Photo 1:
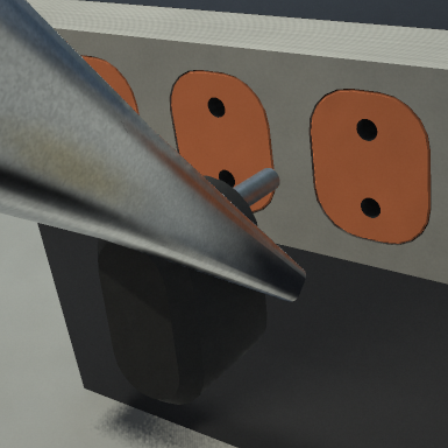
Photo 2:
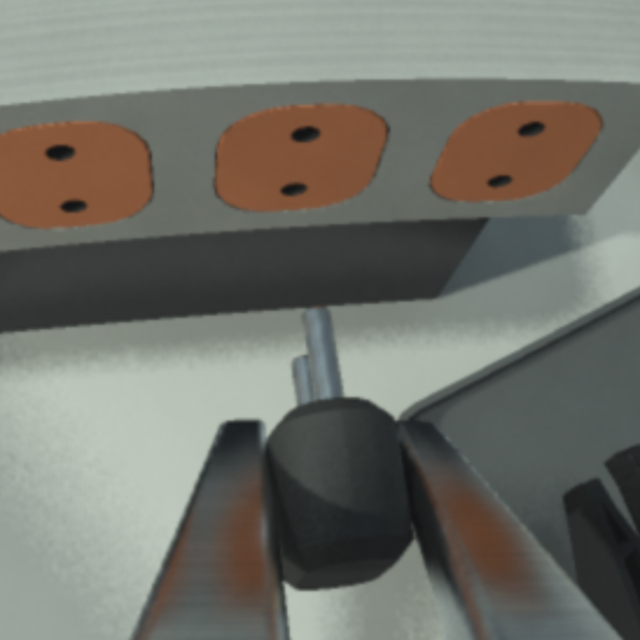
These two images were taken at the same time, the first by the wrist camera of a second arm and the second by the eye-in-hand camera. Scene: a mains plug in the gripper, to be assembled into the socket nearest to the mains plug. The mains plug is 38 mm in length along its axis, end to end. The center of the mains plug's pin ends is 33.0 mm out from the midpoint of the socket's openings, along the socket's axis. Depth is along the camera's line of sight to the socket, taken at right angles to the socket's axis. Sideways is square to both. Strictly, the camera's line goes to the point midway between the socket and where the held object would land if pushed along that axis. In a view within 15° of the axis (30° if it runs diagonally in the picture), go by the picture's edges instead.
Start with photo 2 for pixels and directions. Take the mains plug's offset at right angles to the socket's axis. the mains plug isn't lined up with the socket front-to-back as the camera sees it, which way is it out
forward, toward the camera
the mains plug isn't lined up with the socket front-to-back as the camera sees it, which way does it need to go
back, away from the camera
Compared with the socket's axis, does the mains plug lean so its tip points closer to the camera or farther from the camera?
Farther
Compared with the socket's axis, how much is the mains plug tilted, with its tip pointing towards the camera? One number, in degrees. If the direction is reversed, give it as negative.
-3.7
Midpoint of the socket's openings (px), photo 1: [368, 170]
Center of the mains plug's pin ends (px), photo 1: [275, 224]
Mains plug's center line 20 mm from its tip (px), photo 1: [211, 270]
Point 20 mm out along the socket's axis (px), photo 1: [324, 209]
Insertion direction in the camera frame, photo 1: [0.48, -0.45, 0.75]
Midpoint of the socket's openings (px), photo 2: [299, 163]
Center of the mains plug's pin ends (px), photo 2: [309, 336]
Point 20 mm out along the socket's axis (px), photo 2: [315, 267]
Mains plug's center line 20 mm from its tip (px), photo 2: [327, 458]
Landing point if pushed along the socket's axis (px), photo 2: [283, 156]
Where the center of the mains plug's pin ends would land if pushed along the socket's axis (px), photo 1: [355, 156]
